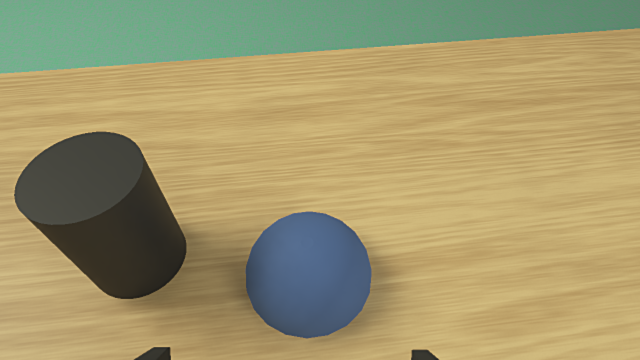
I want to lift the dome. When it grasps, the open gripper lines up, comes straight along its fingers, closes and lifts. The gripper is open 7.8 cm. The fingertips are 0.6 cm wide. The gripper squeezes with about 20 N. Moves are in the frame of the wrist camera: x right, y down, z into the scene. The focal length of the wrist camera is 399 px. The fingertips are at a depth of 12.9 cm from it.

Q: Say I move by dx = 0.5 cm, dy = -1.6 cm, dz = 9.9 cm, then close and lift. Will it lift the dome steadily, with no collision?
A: Yes

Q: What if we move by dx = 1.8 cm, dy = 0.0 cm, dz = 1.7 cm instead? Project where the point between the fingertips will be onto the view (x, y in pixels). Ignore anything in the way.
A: (343, 334)

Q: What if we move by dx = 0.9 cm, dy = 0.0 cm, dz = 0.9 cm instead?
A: (317, 343)
